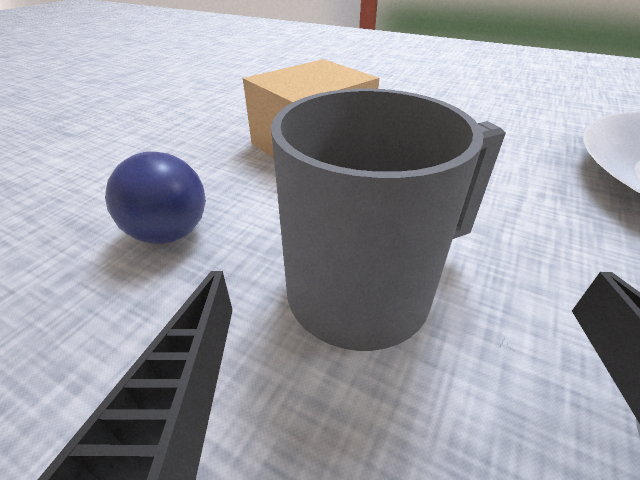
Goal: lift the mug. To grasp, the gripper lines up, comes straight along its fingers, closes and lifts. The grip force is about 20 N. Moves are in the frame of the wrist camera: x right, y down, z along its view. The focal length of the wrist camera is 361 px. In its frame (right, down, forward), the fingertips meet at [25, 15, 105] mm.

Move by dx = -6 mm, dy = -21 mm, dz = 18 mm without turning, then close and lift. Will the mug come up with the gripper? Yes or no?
No
